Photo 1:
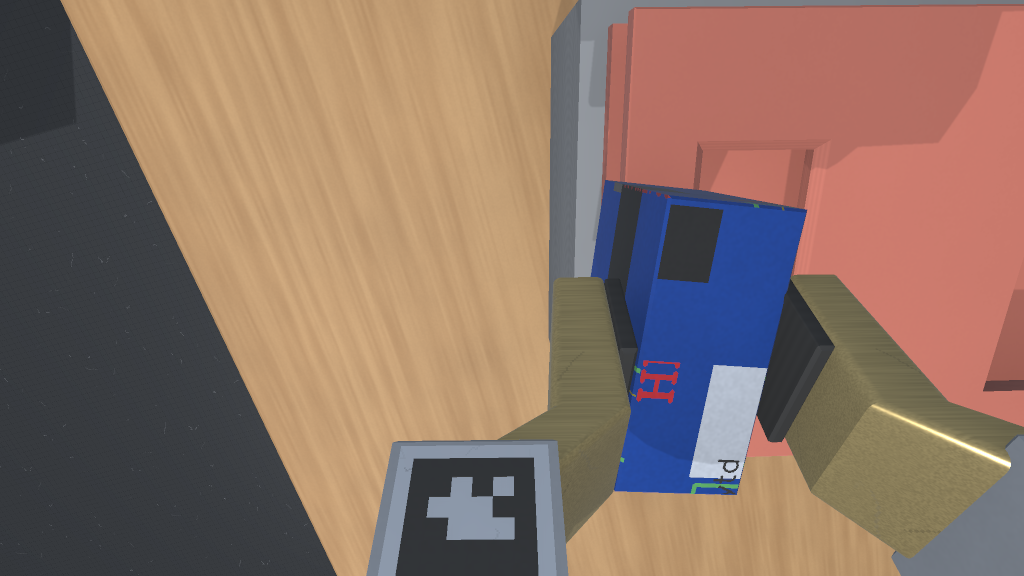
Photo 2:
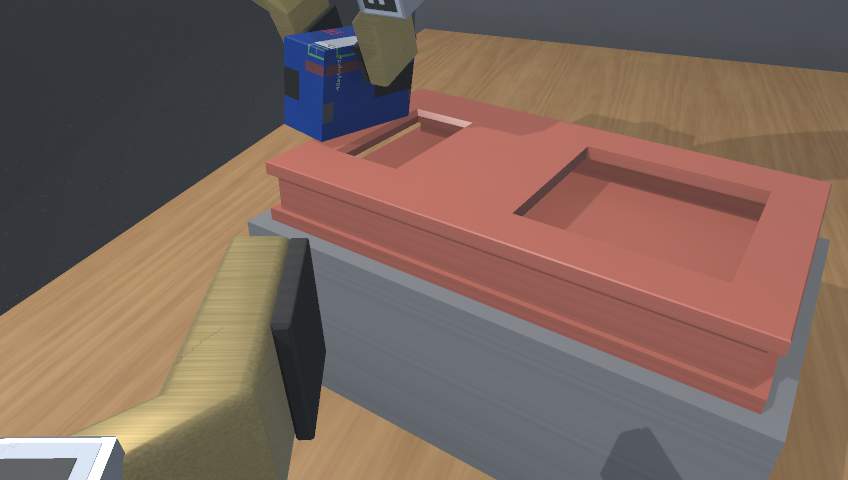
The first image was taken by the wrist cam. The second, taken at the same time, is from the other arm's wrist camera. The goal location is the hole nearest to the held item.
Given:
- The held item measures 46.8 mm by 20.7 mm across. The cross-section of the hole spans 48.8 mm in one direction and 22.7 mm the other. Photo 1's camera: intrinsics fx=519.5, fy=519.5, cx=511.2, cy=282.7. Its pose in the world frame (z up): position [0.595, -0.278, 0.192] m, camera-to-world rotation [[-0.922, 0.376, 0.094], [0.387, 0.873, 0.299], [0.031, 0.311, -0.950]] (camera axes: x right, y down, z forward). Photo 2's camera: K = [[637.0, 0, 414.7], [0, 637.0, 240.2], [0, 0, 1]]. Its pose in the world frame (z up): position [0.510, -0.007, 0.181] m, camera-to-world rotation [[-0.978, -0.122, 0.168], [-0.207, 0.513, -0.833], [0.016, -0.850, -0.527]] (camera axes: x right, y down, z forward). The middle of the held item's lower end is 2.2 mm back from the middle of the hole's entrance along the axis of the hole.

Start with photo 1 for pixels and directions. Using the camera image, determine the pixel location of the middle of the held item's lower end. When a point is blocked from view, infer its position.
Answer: (635, 297)
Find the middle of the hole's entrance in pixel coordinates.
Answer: (747, 269)
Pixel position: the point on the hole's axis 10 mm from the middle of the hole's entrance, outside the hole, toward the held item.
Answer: (771, 284)
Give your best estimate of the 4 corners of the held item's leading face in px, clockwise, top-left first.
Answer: (606, 182), (701, 192), (660, 399), (574, 394)
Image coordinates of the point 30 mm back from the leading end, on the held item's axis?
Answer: (698, 352)
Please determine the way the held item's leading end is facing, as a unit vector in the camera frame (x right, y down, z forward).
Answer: [-0.10, -0.26, 0.96]
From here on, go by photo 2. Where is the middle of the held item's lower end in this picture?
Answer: (349, 120)
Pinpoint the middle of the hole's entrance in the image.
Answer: (407, 135)
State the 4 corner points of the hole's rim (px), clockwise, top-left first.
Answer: (343, 149), (418, 111), (465, 123), (394, 165)
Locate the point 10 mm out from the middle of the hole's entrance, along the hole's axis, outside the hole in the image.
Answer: (407, 110)
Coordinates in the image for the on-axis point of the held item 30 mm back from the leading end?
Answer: (353, 42)
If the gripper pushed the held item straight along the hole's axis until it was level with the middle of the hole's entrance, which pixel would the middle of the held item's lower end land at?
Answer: (349, 125)
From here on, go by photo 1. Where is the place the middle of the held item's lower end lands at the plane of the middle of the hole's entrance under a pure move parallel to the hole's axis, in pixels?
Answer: (632, 294)
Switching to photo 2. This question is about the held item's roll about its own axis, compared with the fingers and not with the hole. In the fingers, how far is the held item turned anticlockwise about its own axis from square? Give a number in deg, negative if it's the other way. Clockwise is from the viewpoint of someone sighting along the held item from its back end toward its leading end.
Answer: -6.9
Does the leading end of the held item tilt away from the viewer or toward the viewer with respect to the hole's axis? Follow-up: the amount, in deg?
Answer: Toward, 0.2 degrees
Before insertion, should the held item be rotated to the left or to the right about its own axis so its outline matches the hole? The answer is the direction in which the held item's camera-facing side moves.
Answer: Right
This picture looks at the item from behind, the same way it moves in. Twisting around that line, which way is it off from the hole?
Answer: Clockwise.
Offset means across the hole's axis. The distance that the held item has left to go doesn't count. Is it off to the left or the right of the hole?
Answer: left
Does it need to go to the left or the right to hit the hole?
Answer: right
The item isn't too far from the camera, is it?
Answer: Yes, it is.
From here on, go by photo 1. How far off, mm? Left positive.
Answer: 24.2 mm
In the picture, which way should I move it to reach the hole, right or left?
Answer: right
